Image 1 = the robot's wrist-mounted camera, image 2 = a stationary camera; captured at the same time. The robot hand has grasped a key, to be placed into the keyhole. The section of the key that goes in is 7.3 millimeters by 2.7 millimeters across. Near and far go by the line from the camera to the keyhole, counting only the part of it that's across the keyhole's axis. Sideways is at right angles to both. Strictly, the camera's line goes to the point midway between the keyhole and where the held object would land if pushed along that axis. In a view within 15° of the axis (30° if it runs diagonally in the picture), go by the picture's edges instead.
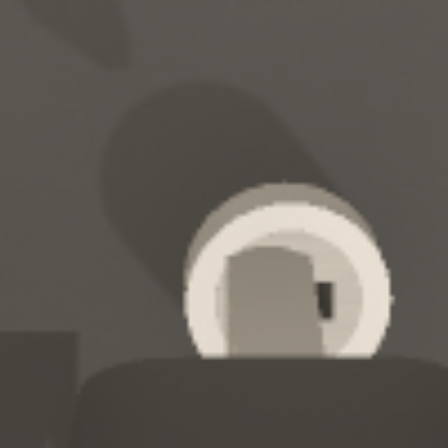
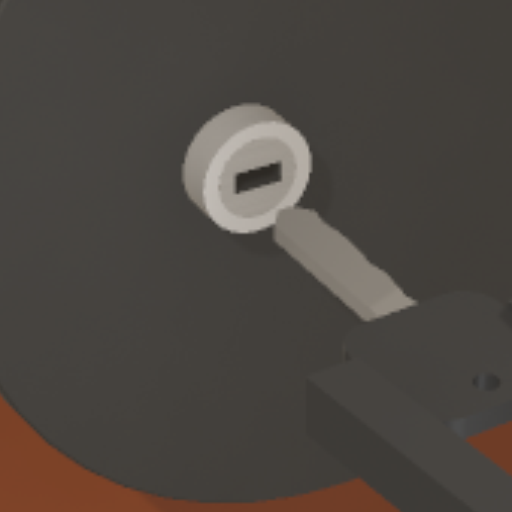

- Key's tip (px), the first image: x=268, y=262
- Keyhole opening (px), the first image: x=288, y=302
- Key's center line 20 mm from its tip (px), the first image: x=271, y=332
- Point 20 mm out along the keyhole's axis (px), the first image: x=308, y=390
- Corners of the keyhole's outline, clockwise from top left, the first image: x=244, y=284, x=333, y=282, x=333, y=319, x=244, y=321
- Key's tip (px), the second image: x=284, y=215
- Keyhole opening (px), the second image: x=257, y=177
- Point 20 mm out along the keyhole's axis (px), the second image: x=325, y=236
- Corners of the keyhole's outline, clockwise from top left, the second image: x=234, y=174, x=280, y=160, x=281, y=180, x=234, y=194
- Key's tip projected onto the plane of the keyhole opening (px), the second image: x=270, y=204
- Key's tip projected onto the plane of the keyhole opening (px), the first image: x=264, y=246
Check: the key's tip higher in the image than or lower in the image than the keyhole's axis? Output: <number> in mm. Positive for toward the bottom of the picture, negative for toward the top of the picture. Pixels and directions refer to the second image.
1.7
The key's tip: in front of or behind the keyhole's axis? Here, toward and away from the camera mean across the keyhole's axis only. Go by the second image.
Behind
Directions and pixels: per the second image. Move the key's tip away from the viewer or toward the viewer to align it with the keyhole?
Toward
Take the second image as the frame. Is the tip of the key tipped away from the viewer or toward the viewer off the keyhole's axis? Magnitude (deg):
5° toward
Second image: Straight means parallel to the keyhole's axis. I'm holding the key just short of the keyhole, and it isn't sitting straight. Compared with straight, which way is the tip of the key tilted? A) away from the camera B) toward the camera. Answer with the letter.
B
